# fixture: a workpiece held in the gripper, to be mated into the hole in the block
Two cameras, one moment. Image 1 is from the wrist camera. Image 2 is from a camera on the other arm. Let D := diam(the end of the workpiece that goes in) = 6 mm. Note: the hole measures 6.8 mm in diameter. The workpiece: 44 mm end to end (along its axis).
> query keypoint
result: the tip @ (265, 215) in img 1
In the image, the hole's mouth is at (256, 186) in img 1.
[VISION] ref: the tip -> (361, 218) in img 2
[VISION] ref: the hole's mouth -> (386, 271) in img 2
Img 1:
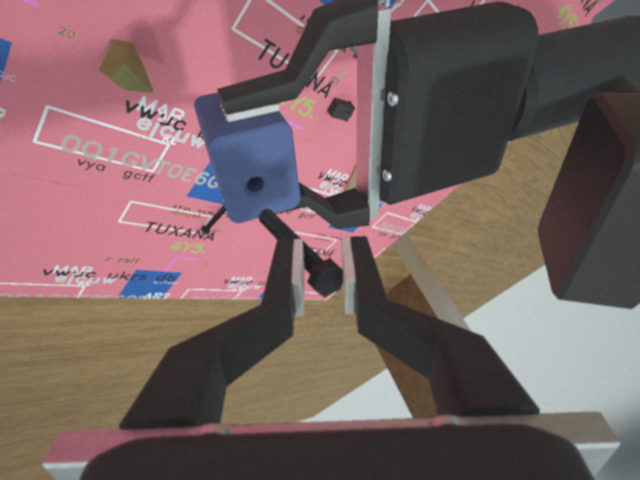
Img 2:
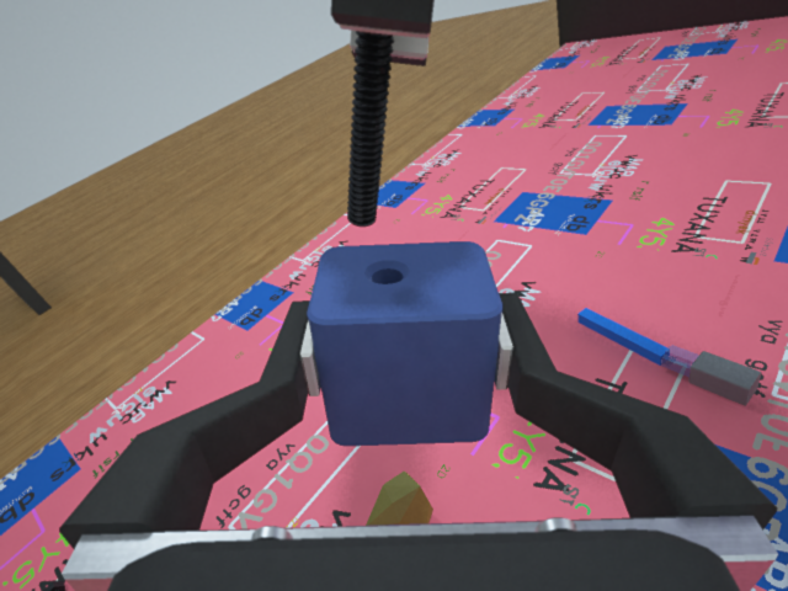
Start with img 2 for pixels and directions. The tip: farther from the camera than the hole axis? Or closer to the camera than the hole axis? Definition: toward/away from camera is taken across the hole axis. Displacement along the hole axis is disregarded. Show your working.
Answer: Img 2: tip at (361, 218), hole at (386, 271)
Img 1: tip at (265, 215), hole at (256, 186)
Let g be the gap along the axis, d the offset away from img 2's camera, and s the offset to the right in img 2
s ≈ -4.4 mm
In img 2 it looks 10.8 mm out along the axis: 0.84 g + 0.53 d + 0.01 s = 10.8
In img 1 it looks -1.4 mm across the axis (right is positive): -0.99 d + 0.12 s = -1.4
Solving: g = 12.4 mm, d = 0.9 mm
So: farther

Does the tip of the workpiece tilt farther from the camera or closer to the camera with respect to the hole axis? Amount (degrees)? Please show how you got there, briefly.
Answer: If it were straight, the workpiece would be seen about 64° from end-on
It's seen about 53° from end-on
Its tail end leans 64 - 53 = 11° closer to the camera, so its tip points farther from the camera
So: 11° farther
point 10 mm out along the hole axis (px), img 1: (263, 202)
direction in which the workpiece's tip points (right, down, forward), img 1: [-0.51, -0.46, 0.73]
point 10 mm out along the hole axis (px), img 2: (384, 229)
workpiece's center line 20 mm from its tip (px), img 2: (368, 123)
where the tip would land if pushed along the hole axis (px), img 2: (366, 271)
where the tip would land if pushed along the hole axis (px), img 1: (256, 196)

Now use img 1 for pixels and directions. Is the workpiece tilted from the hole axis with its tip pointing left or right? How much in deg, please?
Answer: 12° left

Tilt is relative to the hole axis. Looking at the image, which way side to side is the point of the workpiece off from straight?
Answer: Left

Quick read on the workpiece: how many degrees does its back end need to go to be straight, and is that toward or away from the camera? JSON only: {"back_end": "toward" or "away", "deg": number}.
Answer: {"back_end": "away", "deg": 7}

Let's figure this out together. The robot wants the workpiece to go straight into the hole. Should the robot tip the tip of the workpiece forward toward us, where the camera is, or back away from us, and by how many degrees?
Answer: Forward toward us, 7 degrees.
